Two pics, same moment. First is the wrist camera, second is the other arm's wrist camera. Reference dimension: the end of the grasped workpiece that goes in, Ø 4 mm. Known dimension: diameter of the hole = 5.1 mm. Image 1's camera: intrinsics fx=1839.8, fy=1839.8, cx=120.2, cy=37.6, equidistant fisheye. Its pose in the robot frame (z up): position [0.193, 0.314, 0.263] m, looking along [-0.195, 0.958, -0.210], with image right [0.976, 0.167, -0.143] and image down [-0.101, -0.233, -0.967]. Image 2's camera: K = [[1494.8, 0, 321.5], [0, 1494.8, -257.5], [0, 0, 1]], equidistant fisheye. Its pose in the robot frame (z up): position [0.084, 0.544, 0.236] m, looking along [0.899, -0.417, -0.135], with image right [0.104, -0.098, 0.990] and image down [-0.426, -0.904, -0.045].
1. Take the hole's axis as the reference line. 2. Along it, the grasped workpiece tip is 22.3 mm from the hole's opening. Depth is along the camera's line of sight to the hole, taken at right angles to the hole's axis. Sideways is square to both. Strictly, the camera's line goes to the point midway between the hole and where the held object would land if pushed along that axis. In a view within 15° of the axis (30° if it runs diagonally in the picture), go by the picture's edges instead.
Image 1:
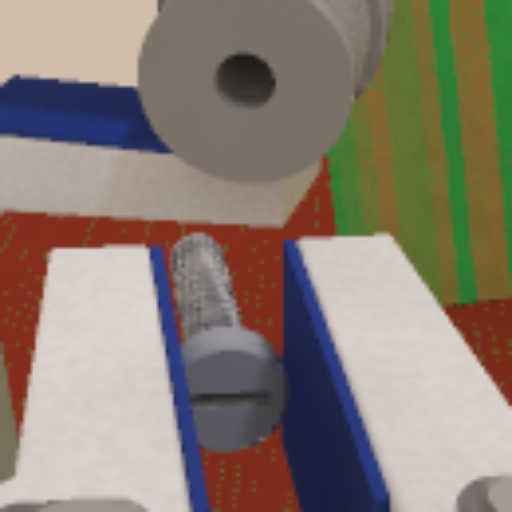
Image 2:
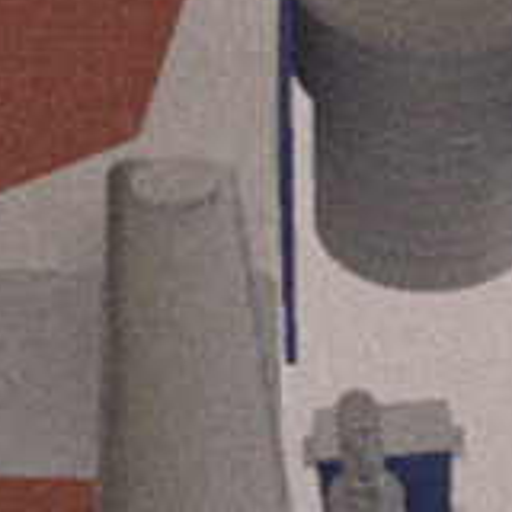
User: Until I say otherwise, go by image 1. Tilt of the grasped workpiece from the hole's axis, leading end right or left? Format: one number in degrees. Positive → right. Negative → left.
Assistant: -12.7
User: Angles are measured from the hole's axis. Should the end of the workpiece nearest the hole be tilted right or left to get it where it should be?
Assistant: right
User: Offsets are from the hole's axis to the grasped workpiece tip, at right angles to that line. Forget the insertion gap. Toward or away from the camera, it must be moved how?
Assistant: Toward the camera
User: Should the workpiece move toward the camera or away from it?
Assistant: toward
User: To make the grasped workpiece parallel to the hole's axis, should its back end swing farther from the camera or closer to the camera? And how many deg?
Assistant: Farther, 8.9°
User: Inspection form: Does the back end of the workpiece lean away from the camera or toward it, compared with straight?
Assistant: The back end leans 8.9° toward the camera.
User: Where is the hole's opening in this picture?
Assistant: (244,82)
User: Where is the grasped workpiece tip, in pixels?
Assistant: (196,258)
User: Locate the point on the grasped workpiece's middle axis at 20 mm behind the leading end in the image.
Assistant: (223,377)
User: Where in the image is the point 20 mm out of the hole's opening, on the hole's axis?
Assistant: (203,175)
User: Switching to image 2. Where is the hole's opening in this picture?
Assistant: (426,217)
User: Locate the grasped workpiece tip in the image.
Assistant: (356,407)
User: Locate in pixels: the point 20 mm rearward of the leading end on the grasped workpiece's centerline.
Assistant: (365,495)
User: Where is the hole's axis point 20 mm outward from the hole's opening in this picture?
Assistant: (419,386)
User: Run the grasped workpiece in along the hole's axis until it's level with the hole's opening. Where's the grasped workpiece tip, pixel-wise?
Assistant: (357,221)
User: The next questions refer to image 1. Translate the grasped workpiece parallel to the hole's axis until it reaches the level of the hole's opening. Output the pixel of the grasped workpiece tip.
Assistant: (243,144)
